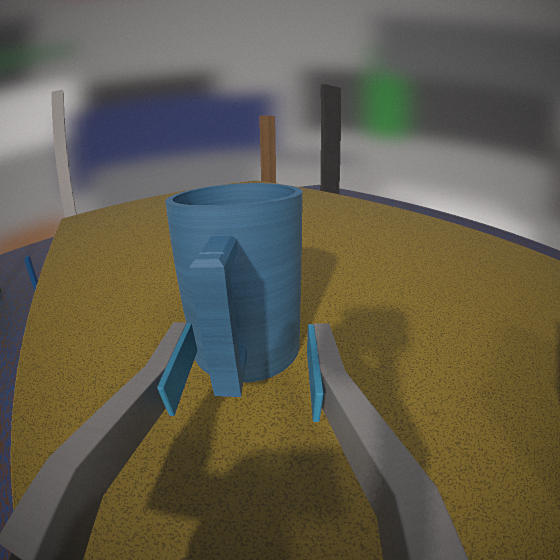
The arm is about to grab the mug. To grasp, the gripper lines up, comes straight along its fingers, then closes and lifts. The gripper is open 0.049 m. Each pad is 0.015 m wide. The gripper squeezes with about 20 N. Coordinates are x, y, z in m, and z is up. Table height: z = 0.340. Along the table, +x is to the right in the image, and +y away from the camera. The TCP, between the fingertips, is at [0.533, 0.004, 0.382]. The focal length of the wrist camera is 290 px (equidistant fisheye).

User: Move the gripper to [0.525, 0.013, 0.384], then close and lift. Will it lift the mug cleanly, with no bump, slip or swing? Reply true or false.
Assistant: true

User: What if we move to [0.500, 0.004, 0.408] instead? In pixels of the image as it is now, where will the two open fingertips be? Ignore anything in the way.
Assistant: [114, 285] and [221, 285]

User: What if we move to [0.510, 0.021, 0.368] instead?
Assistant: [166, 336] and [256, 339]
